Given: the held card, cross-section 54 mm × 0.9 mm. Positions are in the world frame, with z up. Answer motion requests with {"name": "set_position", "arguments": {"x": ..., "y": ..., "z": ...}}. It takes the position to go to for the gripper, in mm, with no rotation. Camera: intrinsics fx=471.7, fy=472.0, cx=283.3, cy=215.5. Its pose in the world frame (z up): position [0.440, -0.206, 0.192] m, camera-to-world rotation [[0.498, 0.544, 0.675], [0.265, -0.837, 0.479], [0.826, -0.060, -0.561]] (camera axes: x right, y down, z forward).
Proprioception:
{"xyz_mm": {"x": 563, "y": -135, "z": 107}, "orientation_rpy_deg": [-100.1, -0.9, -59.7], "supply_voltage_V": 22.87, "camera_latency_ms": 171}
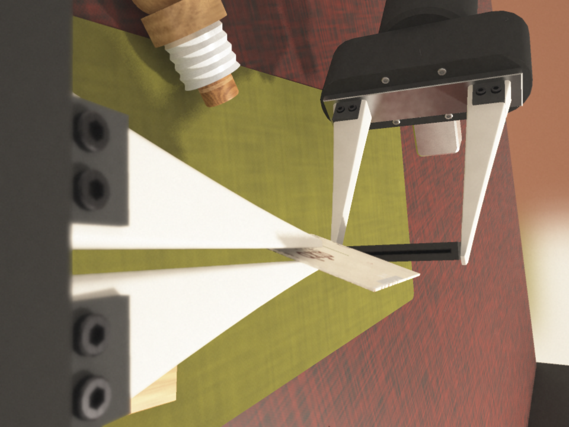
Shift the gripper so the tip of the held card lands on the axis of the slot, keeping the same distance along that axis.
{"name": "set_position", "arguments": {"x": 565, "y": -134, "z": 118}}

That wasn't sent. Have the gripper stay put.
{"name": "set_position", "arguments": {"x": 563, "y": -135, "z": 107}}
